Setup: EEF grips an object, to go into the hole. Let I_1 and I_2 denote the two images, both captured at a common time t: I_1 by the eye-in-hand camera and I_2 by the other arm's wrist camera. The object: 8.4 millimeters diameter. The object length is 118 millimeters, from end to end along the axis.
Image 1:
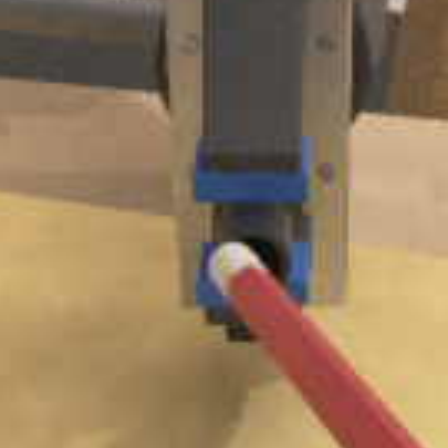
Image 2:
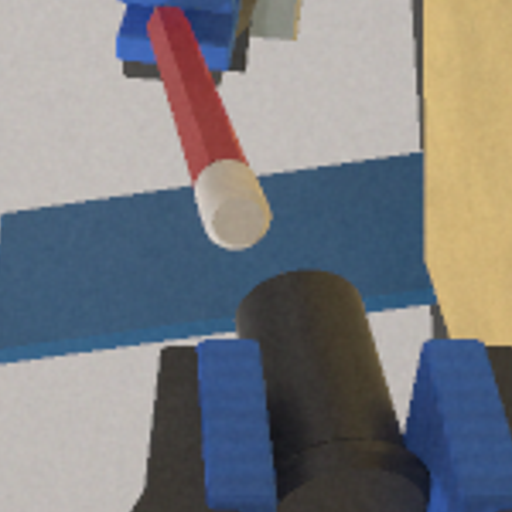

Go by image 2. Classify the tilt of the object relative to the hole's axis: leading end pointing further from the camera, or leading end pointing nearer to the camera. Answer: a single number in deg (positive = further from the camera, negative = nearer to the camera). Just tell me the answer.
-19
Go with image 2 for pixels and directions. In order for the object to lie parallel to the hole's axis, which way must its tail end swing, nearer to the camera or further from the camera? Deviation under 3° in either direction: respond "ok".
Nearer
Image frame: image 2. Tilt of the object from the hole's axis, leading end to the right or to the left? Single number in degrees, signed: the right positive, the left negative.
4
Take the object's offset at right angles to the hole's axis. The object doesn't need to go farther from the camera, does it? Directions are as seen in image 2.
Yes, it does.
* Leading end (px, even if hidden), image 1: (229, 263)
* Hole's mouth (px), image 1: (251, 265)
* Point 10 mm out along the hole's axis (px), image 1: (250, 285)
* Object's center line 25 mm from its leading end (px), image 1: (274, 318)
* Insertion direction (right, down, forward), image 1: [-0.01, -0.42, 0.91]
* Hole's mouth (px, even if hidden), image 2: (298, 313)
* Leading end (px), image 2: (238, 221)
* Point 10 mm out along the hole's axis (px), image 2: (283, 254)
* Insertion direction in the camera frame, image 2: [0.07, 0.62, -0.78]
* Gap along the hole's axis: 13 mm
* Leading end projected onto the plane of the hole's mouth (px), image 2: (253, 294)
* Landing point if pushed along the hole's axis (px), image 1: (232, 238)
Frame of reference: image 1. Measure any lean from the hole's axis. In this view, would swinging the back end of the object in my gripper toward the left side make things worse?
No
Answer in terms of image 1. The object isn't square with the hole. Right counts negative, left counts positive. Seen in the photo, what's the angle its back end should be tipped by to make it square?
19°
